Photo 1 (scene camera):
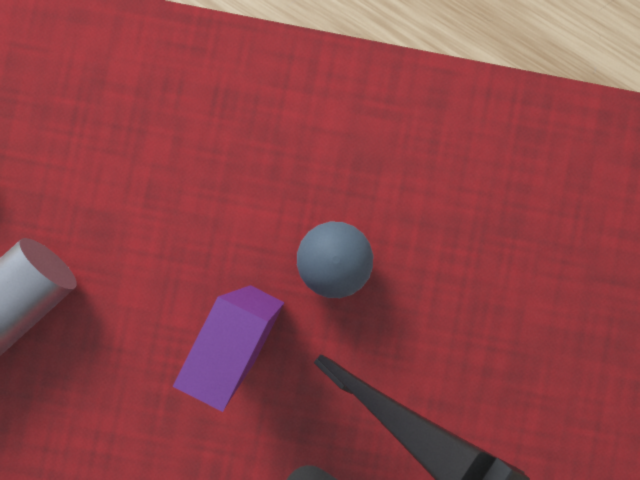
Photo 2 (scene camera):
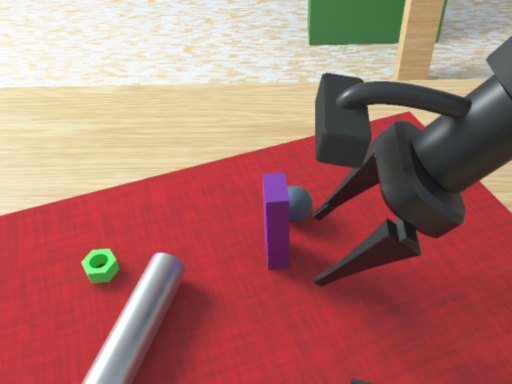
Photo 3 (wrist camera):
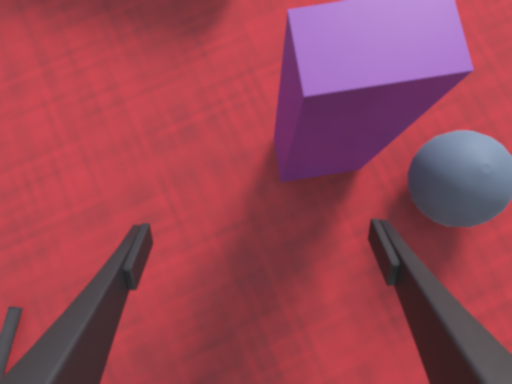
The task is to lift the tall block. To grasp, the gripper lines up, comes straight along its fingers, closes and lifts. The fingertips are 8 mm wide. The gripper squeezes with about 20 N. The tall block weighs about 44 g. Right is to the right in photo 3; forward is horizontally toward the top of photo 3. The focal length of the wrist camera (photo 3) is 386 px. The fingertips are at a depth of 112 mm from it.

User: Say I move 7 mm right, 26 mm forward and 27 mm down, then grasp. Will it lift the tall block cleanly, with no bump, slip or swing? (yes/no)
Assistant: no

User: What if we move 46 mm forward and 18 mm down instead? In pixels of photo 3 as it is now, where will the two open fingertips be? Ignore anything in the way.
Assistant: (171, 107) and (348, 103)

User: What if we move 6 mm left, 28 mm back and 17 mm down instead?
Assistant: (145, 322) and (341, 319)

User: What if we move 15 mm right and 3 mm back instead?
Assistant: (201, 243) and (419, 239)
